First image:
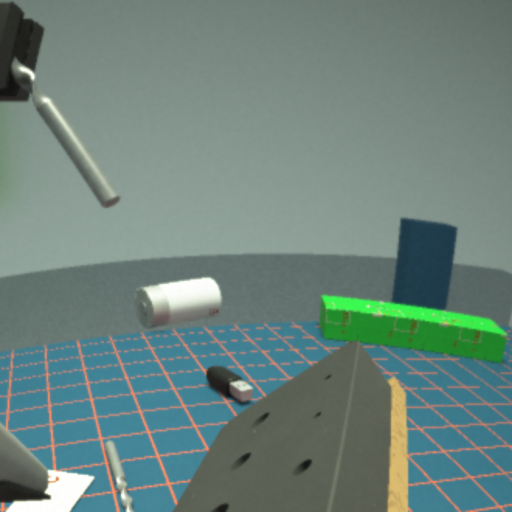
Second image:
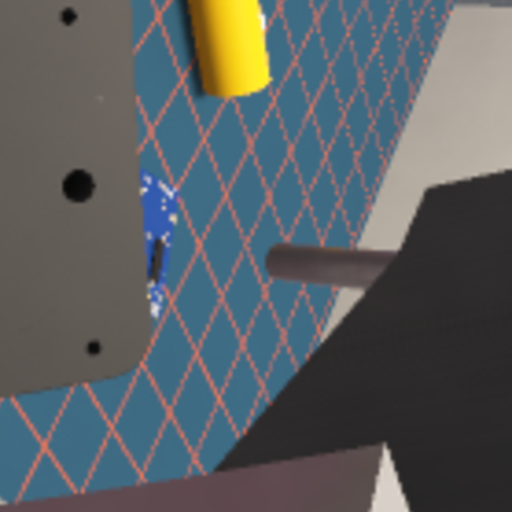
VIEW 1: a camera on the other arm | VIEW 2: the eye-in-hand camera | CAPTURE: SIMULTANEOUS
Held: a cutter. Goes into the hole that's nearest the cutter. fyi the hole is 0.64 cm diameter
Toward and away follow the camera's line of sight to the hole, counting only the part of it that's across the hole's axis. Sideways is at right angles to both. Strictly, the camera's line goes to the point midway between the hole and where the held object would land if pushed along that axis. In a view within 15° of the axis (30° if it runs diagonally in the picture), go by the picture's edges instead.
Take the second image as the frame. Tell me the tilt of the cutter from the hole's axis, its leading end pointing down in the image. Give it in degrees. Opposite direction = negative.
12.0
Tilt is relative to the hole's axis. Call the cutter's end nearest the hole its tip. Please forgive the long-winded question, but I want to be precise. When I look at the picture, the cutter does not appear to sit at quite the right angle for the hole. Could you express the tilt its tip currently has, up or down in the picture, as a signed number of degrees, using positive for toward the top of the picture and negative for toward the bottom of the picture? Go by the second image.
-12.0°
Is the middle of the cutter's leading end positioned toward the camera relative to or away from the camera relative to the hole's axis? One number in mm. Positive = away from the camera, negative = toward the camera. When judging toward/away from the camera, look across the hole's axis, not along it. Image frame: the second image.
5
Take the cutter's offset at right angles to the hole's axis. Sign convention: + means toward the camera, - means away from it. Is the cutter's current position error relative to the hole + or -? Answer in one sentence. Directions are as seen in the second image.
The error is -.
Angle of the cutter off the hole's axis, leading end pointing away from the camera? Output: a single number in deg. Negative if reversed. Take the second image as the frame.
-2.3
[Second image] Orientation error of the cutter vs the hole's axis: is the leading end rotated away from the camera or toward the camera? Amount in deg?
2.3° toward
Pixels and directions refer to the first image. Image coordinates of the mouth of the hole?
(302, 467)
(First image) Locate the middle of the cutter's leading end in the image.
(112, 203)
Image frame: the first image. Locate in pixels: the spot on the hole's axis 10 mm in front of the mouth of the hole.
(278, 438)
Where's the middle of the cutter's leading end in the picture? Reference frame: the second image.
(278, 261)
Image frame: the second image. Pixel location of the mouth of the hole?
(78, 186)
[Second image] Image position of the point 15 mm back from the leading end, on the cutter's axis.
(341, 267)
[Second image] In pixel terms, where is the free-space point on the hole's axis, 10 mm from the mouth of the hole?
(91, 195)
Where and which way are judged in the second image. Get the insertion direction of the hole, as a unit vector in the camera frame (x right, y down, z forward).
[-0.57, -0.16, 0.81]
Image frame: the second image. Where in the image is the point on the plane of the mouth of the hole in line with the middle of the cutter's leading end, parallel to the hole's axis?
(117, 170)
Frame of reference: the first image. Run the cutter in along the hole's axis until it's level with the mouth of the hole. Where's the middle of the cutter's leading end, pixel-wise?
(327, 450)
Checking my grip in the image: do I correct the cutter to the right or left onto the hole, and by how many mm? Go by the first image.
Left, 8 mm
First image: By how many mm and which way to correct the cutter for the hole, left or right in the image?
8 mm left
